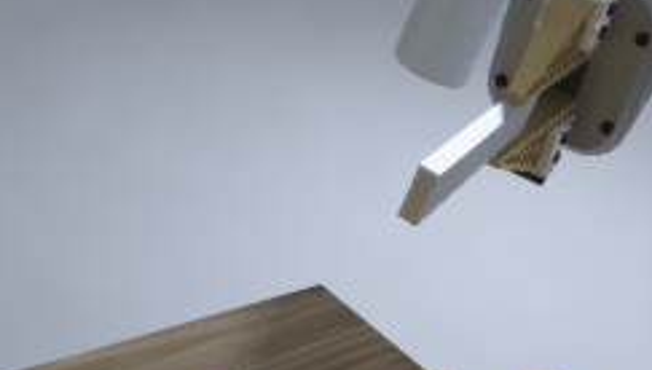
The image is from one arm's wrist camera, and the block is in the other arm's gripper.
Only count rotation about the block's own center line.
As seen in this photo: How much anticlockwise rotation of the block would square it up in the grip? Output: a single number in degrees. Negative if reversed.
7
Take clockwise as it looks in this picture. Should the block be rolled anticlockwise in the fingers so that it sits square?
yes
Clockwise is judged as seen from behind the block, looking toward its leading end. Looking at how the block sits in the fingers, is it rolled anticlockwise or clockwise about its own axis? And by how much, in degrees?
anticlockwise, 7 degrees
